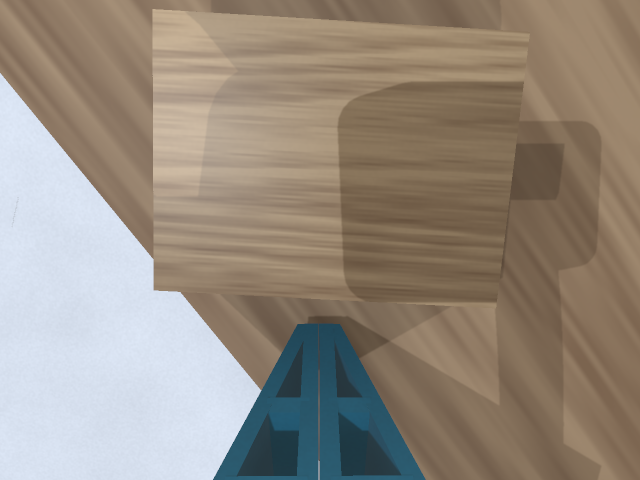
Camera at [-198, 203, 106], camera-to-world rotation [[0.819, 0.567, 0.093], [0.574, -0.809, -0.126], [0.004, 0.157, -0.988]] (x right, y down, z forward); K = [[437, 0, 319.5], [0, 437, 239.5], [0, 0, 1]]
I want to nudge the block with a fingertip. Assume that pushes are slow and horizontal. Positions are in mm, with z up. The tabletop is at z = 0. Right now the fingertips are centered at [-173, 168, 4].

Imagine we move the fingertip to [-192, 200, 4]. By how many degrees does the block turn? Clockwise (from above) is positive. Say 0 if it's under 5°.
0

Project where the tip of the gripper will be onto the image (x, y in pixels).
[329, 198]

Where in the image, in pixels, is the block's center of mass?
[330, 167]

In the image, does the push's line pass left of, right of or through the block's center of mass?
Through it

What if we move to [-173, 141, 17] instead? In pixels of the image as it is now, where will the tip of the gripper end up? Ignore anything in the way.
[249, 469]

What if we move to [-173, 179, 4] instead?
[344, 315]
